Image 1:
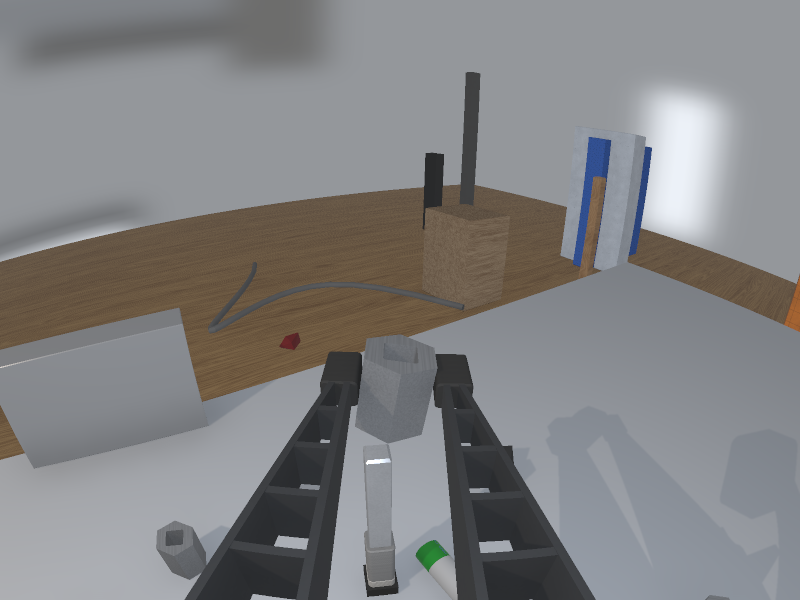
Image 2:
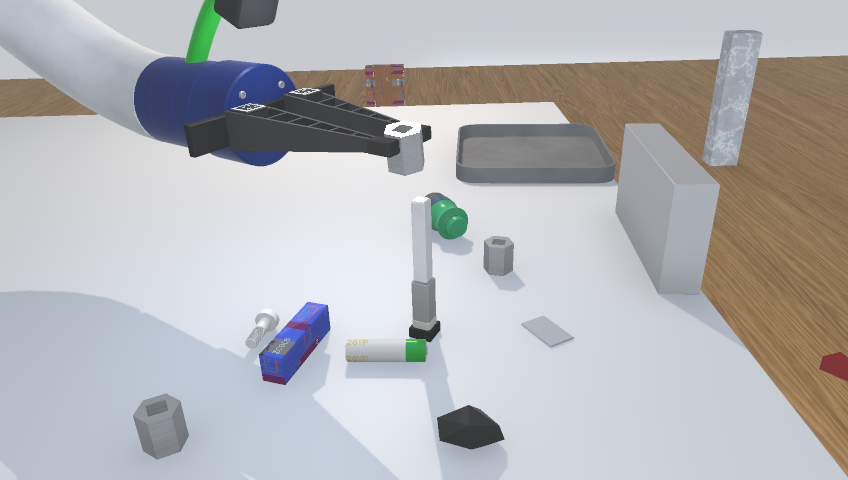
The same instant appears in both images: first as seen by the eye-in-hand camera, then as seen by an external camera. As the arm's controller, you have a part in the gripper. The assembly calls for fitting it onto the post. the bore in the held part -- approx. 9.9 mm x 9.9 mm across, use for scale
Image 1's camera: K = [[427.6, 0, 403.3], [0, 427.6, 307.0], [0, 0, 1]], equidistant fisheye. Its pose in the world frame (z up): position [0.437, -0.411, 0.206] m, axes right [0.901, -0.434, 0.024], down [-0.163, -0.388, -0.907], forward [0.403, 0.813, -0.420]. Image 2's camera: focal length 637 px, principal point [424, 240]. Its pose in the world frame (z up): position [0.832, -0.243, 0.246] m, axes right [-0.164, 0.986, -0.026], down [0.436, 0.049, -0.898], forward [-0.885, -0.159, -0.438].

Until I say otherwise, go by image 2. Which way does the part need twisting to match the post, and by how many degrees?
Counterclockwise, 9°
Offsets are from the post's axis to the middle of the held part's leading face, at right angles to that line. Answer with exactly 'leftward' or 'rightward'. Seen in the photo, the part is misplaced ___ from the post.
leftward
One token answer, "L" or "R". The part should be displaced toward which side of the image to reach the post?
R
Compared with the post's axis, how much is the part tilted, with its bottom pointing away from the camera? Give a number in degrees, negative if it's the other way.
7
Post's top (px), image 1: [377, 452]
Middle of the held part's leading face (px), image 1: [388, 419]
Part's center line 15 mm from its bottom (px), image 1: [395, 380]
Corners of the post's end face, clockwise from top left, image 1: [365, 445], [386, 443], [389, 458], [367, 460]
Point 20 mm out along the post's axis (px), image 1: [376, 408]
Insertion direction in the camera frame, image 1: [-0.02, 0.91, 0.42]
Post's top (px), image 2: [420, 199]
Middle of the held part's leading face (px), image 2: [406, 166]
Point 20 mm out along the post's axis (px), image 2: [419, 168]
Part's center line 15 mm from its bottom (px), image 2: [404, 143]
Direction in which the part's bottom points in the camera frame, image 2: [0.08, 0.83, 0.55]
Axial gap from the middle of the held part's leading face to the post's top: 20.8 mm
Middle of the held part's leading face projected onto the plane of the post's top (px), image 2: [408, 199]
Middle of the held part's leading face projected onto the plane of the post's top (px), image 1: [388, 465]
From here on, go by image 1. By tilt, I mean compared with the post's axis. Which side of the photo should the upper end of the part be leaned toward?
The left.
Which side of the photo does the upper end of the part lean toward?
The right.
